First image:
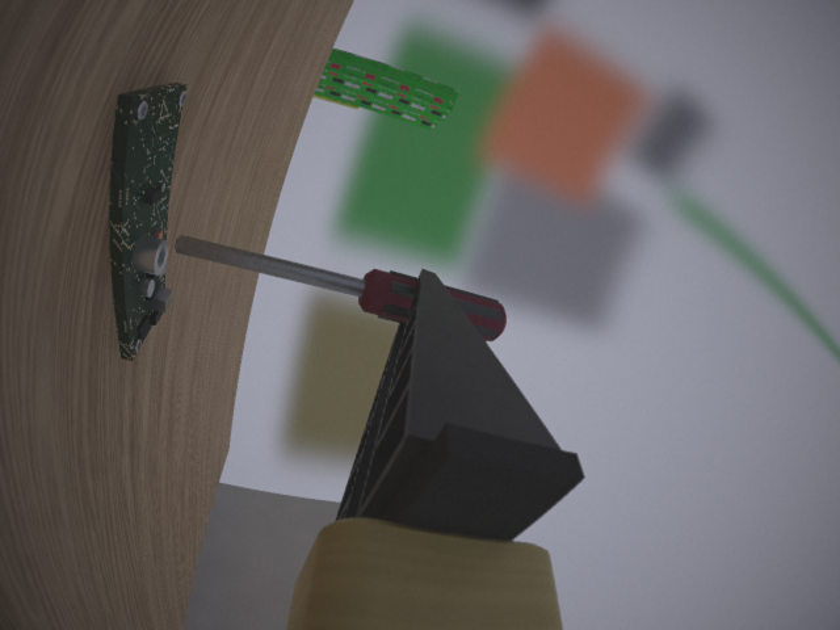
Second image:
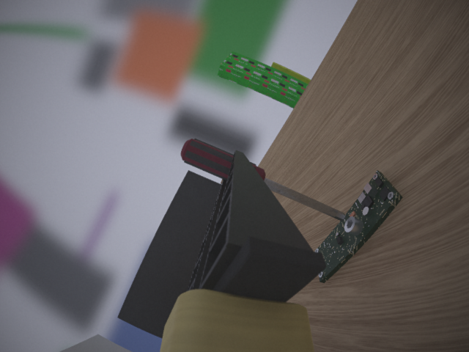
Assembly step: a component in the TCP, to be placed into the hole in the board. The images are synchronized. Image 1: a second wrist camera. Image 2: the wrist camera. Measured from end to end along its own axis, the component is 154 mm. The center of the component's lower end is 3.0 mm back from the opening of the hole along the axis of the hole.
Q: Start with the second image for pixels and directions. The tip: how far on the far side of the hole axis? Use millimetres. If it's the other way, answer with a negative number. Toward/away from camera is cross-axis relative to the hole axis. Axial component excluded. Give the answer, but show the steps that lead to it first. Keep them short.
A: The second image: tip at (343, 217), hole at (349, 224)
The first image: tip at (177, 243), hole at (161, 257)
Let g be the gap along the axis, d the offset away from the second image's camera, and s the offset downward in the second image
s ≈ -3.4 mm
In the second image it looks 8.5 mm out along the axis: 0.82 g + 0.58 d + 0.01 s = 8.5
In the first image it looks -7.4 mm across the axis (down is positive): -0.87 d - 0.49 s = -7.4
Solving: g = 3.0 mm, d = 10.4 mm
Answer: +10.4
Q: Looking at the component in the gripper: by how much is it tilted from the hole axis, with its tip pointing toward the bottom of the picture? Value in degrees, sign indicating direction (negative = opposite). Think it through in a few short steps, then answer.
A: Tip at (343, 217)
50 mm back along its center line: (298, 197)
If it were straight, that would be at (298, 197)
The difference has a component of 0.0 px toward the bottom of the picture
At about 1.18 px/mm, that's 0.0 / 1.18 = 0.0 mm
Its rear end leans asin(0.0 / 50) = 0° that way
Answer: 0
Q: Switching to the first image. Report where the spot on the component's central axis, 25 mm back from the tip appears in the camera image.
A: (230, 256)
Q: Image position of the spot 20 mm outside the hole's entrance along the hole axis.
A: (204, 268)
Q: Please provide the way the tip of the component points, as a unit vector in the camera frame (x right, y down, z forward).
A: [-0.92, -0.22, -0.31]
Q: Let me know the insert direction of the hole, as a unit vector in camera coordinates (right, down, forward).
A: [-0.92, -0.22, -0.31]
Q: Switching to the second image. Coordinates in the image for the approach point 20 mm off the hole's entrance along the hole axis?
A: (332, 216)
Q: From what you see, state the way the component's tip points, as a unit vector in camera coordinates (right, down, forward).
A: [0.92, 0.39, 0.04]
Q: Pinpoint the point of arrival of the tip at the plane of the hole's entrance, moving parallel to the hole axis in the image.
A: (345, 218)
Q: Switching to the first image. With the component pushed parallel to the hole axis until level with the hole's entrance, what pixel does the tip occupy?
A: (171, 242)
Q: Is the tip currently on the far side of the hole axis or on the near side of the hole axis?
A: far side
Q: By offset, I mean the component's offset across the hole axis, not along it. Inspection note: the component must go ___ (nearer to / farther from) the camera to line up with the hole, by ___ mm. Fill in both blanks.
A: Nearer to, 8.3 mm
